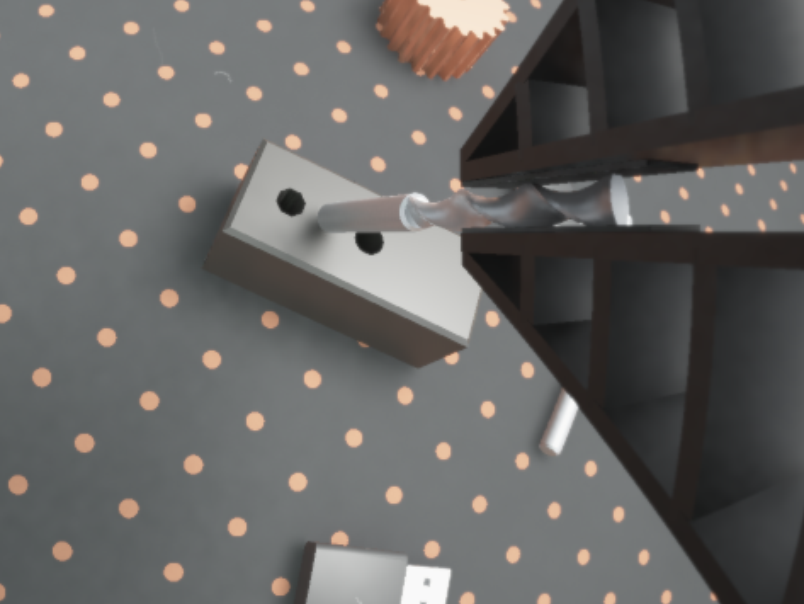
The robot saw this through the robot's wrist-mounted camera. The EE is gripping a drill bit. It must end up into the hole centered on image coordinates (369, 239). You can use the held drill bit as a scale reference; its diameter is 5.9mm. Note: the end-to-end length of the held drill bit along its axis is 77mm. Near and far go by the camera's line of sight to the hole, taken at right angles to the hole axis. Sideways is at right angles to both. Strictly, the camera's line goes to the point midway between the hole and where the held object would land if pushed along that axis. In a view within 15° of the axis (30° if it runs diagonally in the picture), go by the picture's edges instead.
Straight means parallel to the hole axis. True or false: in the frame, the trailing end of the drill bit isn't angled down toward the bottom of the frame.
False
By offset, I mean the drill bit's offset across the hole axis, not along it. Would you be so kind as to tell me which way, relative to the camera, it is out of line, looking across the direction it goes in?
Toward the camera
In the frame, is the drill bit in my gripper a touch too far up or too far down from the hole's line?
up
